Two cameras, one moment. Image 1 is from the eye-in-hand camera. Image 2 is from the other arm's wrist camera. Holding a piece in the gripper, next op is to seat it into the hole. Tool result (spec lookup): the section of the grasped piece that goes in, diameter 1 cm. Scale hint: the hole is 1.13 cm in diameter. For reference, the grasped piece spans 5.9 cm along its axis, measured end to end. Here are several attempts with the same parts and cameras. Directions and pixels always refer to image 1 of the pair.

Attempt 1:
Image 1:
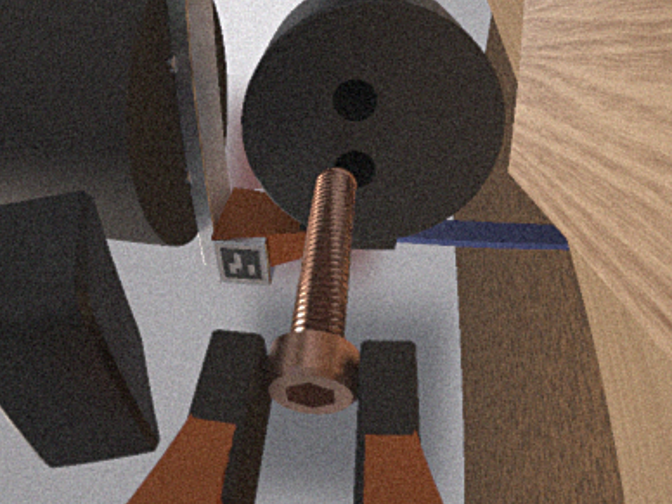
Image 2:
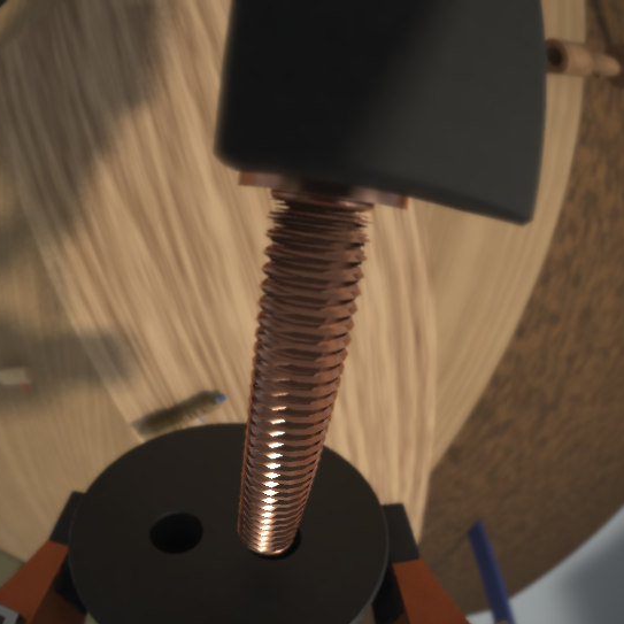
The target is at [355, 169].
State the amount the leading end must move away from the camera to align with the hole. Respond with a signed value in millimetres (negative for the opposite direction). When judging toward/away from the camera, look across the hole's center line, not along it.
+1.3

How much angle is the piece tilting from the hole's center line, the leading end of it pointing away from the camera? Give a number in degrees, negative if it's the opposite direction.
-6

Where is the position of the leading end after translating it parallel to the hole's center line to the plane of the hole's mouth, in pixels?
[336, 165]

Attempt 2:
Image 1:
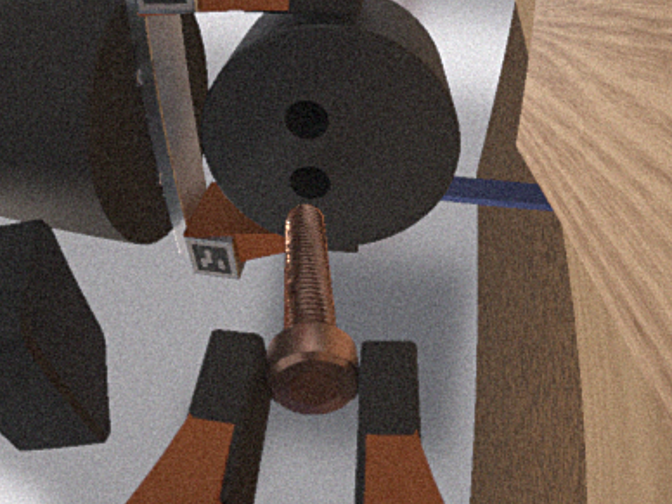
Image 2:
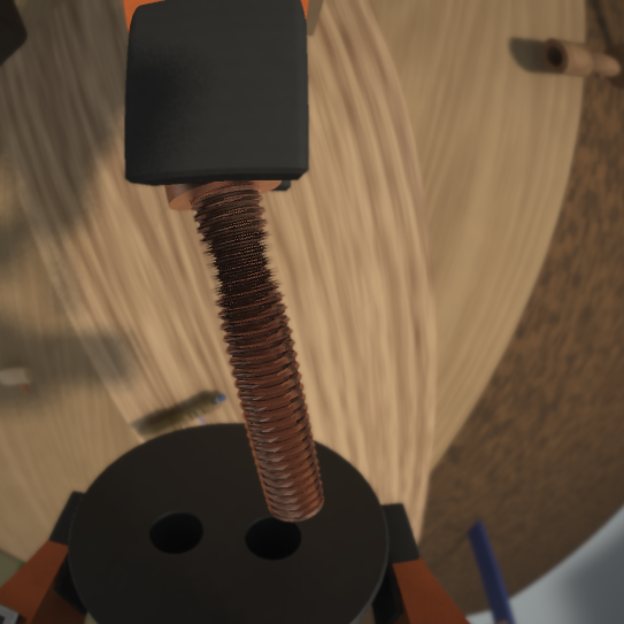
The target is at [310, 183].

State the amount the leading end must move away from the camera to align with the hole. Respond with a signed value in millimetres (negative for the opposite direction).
-3.9

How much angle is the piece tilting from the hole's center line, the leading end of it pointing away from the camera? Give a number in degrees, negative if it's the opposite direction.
+14

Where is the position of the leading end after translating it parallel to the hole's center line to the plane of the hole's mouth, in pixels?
[309, 194]

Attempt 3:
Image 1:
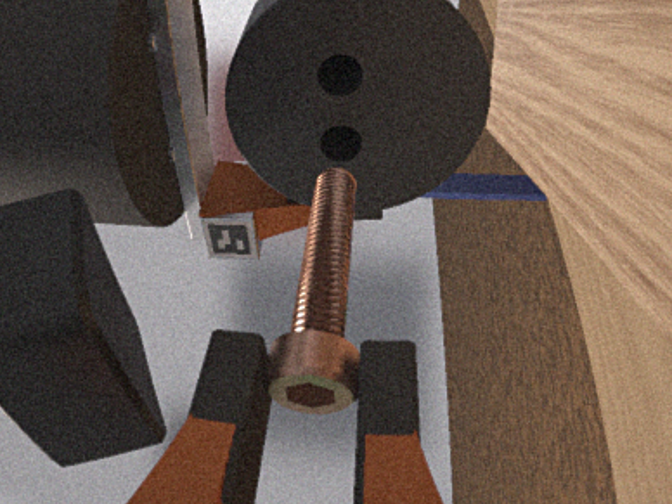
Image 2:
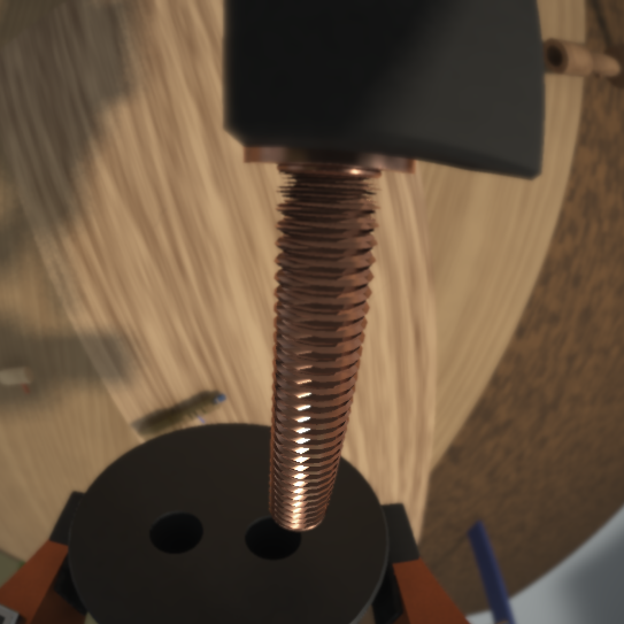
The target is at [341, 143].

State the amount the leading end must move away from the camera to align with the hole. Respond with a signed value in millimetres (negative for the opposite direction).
-3.9

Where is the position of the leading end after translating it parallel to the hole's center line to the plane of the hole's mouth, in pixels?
[334, 156]

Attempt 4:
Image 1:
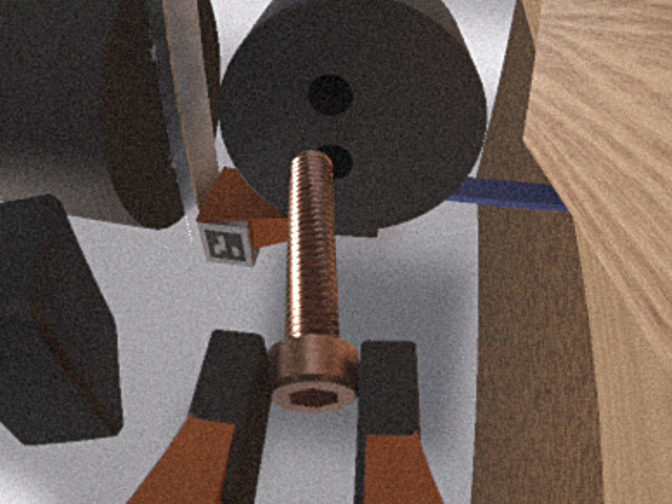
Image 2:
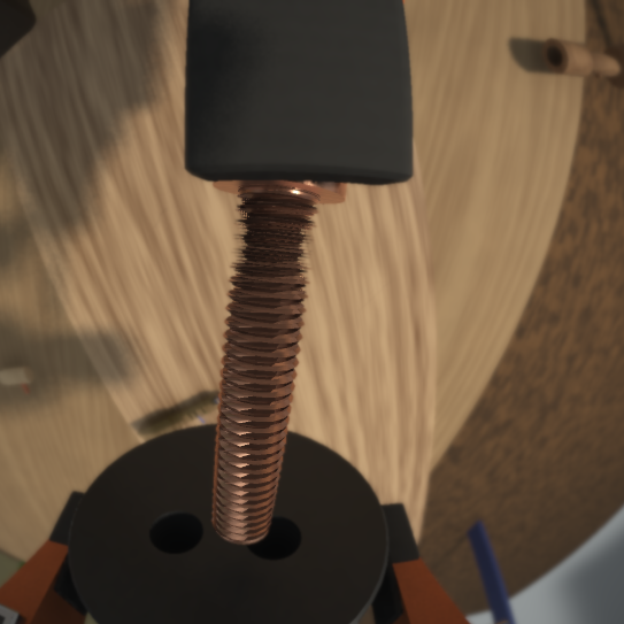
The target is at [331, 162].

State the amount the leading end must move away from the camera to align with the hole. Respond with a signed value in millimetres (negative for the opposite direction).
+4.9

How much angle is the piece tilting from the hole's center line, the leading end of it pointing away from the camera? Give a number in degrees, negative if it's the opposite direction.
-5

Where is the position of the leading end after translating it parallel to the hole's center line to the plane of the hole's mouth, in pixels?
[315, 143]
